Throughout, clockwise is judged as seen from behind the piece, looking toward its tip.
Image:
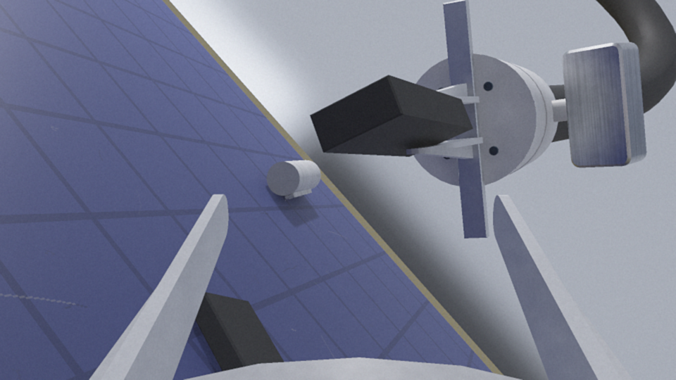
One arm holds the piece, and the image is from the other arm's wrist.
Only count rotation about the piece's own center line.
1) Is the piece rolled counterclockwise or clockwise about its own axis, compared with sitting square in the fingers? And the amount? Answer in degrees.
clockwise, 18 deg
